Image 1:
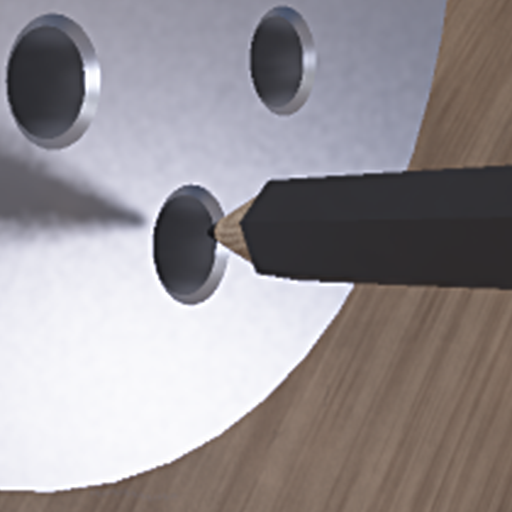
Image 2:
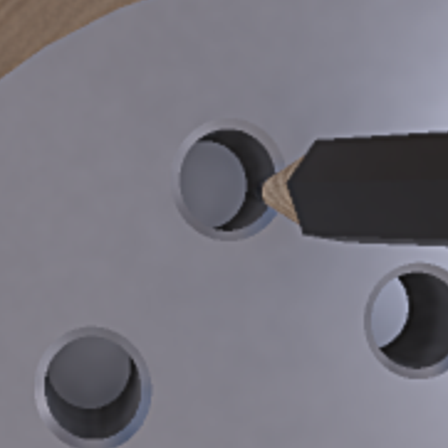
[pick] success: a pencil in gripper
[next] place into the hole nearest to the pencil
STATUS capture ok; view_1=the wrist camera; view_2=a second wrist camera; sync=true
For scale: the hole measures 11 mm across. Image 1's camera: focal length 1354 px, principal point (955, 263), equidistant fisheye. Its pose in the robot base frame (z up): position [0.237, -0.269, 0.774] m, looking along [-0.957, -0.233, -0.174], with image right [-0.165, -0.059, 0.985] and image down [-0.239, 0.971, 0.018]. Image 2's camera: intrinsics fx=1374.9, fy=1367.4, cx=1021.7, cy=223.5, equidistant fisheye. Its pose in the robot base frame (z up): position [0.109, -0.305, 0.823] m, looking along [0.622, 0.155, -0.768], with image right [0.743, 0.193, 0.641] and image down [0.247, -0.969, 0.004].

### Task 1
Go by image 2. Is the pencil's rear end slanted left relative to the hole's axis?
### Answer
No

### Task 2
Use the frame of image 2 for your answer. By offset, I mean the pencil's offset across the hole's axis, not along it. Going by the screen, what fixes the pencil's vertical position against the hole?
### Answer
Bring it higher

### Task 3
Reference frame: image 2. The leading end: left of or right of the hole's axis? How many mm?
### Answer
Right, 2.6 mm

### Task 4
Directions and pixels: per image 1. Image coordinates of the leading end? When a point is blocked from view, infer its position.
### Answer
(210, 231)

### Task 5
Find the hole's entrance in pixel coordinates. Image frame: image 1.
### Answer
(192, 245)

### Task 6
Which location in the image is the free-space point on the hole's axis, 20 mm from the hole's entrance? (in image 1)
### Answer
(332, 247)

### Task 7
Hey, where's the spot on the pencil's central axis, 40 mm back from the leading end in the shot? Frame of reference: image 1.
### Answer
(432, 229)

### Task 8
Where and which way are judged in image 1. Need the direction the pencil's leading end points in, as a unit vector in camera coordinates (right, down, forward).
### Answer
[-0.87, -0.01, 0.50]

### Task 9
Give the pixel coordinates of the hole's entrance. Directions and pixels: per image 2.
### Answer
(229, 179)

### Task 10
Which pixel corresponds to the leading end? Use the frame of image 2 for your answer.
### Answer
(258, 192)

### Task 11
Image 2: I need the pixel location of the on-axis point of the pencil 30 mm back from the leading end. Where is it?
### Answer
(414, 190)

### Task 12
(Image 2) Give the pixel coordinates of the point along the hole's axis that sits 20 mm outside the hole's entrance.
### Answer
(253, 174)

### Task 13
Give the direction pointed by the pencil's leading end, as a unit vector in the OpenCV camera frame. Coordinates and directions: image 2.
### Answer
[-0.87, -0.01, 0.50]

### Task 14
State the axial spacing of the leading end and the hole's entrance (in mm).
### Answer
5.1 mm

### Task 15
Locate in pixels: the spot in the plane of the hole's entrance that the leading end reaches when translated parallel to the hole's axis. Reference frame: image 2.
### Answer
(251, 193)

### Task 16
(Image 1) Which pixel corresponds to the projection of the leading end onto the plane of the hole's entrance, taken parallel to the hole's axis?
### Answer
(176, 231)
